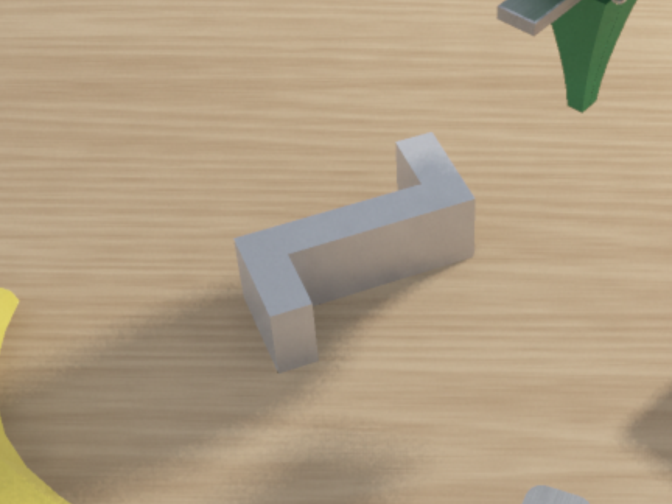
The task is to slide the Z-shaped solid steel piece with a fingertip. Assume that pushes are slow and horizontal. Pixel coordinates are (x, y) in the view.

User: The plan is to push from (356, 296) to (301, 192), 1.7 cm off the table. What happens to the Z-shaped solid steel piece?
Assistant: It slides, and turns clockwise by about 45° (seen from above).
